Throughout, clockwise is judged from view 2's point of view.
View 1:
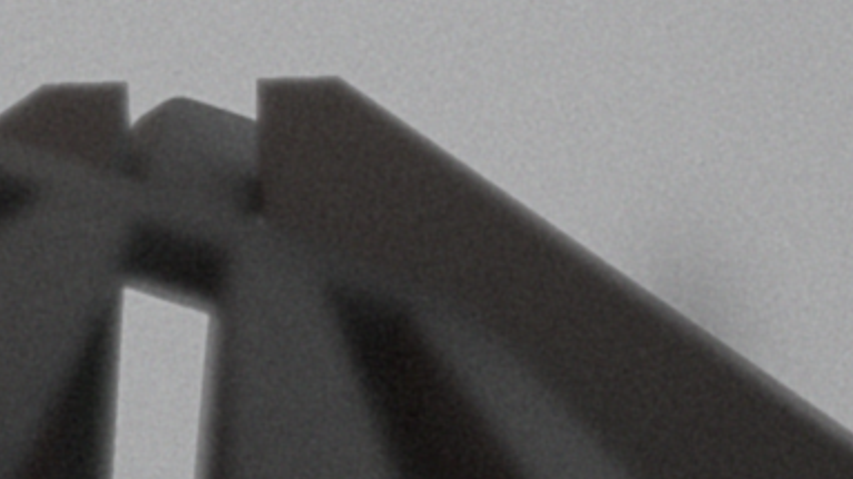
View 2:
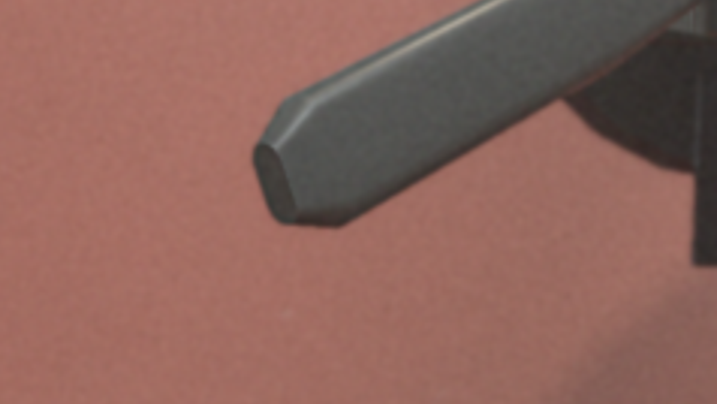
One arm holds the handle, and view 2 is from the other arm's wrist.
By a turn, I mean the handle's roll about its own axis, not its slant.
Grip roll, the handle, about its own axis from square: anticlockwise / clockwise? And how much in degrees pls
anticlockwise, 20°
